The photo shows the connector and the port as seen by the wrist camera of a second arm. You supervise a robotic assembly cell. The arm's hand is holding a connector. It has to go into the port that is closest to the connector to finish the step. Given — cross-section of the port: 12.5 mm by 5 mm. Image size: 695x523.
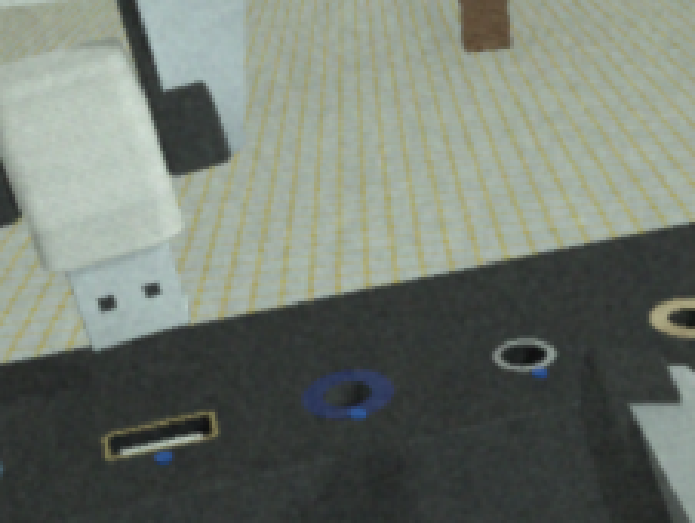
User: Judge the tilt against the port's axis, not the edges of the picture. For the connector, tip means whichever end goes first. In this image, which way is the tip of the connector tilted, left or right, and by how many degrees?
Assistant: Right, 6 degrees

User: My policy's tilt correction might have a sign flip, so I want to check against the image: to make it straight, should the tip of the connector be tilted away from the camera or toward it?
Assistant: The tip should be tilted toward the camera.

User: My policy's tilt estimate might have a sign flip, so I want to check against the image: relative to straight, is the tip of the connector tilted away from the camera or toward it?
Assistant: The tip is tilted away from the camera.

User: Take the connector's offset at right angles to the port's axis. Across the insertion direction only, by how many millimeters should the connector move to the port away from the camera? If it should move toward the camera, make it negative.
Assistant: -4 mm
